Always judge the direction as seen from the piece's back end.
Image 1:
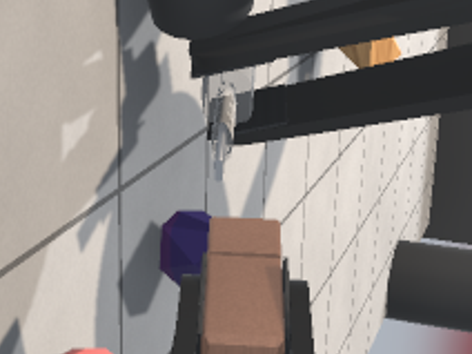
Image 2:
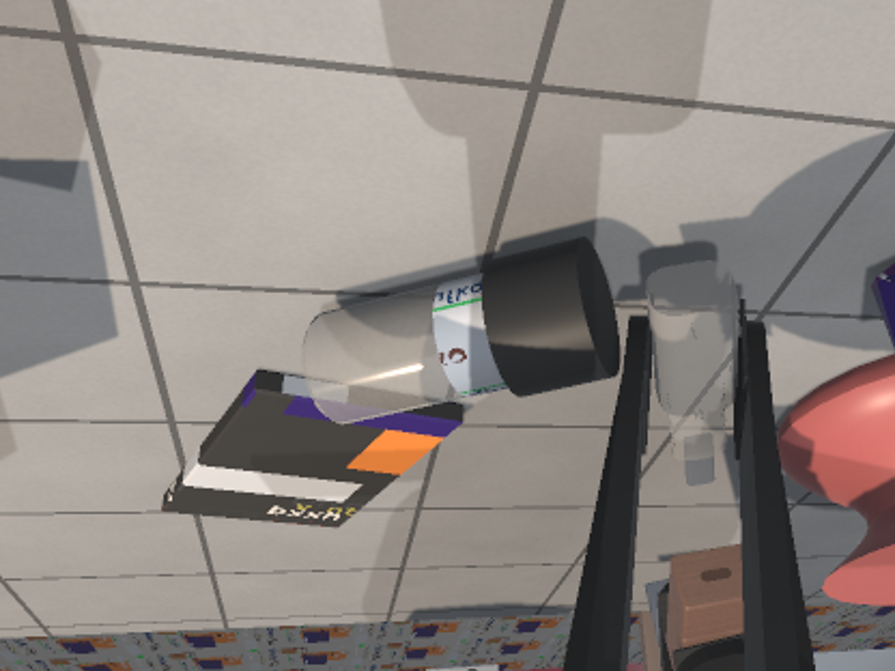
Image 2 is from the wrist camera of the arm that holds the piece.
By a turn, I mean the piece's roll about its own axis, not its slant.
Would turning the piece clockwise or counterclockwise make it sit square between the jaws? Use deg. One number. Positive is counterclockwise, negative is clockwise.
-13
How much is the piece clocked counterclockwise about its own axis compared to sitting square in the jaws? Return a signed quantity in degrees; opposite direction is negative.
13
